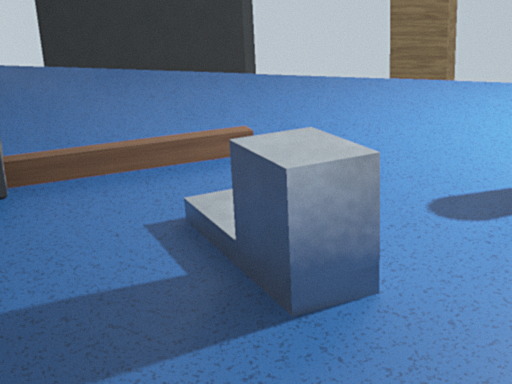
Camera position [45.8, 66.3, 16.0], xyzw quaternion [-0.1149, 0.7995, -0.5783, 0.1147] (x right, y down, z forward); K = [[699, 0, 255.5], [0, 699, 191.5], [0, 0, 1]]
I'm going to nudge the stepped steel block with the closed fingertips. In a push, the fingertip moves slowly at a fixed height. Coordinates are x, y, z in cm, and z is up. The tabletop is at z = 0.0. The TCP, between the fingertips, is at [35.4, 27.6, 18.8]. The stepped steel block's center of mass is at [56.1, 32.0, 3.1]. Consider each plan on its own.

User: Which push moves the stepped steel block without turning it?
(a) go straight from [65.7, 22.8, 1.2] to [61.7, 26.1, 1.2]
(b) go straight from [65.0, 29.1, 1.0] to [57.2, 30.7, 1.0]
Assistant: (a)

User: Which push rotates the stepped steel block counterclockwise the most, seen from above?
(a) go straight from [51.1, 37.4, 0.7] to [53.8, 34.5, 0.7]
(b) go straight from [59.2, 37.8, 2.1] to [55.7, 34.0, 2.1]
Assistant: (b)

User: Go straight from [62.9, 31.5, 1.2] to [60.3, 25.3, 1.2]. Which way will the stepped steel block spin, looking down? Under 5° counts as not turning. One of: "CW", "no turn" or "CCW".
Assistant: CW

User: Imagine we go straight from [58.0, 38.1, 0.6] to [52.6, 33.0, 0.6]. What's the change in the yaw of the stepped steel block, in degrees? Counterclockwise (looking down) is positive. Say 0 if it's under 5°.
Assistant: 32

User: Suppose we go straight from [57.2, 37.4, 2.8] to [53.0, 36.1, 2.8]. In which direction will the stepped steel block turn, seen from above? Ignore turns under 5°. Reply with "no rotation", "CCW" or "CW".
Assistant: CCW

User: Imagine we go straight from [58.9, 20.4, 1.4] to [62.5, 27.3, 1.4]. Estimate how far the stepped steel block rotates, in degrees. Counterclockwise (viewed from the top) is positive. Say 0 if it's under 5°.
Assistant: 27
